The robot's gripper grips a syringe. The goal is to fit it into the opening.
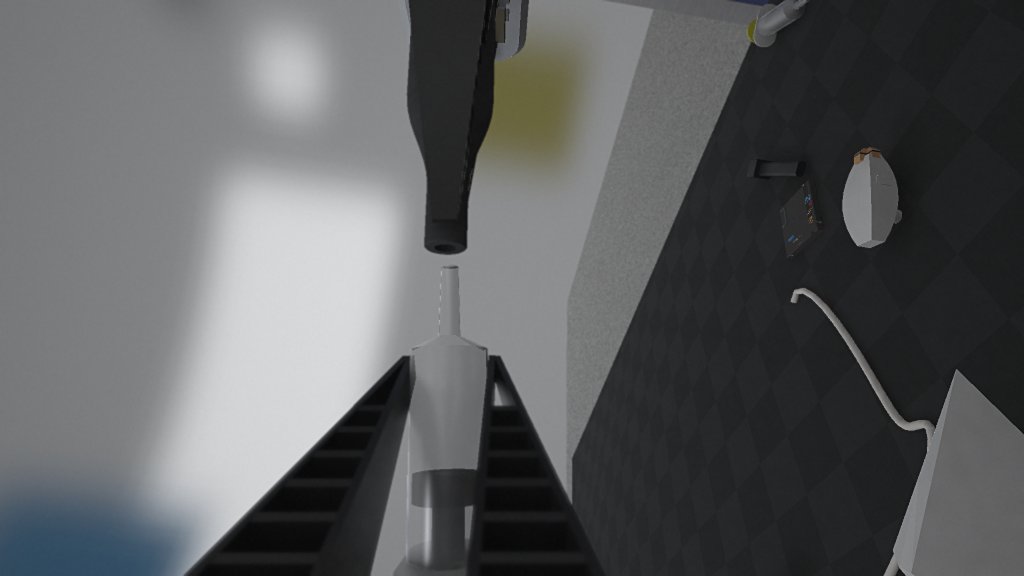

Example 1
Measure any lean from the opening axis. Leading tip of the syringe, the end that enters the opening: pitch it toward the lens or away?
Away
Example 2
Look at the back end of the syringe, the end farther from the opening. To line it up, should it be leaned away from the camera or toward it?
Toward it
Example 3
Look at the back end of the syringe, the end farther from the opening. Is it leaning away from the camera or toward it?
Away
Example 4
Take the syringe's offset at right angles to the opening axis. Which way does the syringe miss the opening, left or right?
right
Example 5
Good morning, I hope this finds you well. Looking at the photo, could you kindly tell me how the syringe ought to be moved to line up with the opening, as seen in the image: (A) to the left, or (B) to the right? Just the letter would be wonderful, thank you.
A
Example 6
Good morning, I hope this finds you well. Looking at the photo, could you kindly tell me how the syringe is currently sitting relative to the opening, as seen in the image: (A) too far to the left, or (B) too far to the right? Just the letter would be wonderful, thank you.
B
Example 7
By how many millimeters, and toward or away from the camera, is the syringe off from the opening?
11.1 mm toward the camera.
